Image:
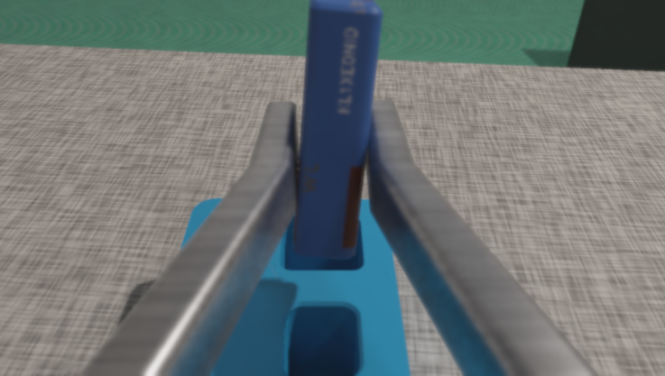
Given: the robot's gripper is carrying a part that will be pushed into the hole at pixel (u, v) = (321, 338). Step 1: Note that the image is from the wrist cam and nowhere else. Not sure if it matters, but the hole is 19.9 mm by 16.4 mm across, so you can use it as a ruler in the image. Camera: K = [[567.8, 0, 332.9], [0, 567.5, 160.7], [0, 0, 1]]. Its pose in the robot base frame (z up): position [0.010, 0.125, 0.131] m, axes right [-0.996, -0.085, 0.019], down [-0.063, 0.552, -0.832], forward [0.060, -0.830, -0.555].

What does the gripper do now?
Tilt the part's tail end 4 degrees left and 11 degrees towards the camera, pivoting on its tip. Shift the part 12 mm towards the camera. Then push it straight in.
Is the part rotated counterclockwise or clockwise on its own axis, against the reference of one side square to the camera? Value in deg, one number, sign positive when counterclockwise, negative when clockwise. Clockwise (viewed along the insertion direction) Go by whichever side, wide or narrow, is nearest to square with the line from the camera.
3
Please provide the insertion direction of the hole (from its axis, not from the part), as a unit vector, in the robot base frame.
[0.00, 0.00, -1.00]
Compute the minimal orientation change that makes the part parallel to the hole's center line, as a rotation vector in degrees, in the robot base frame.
[-12, 3, 0]
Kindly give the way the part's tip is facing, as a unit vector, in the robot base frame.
[0.05, 0.20, -0.98]
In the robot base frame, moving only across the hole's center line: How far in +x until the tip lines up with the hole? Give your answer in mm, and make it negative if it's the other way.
-1
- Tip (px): (323, 240)
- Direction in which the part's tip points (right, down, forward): [-0.09, 0.92, 0.38]
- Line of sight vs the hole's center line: 39 degrees
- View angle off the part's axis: 60 degrees
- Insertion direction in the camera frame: [-0.02, 0.83, 0.55]
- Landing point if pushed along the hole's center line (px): (322, 296)
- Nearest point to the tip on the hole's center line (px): (322, 280)
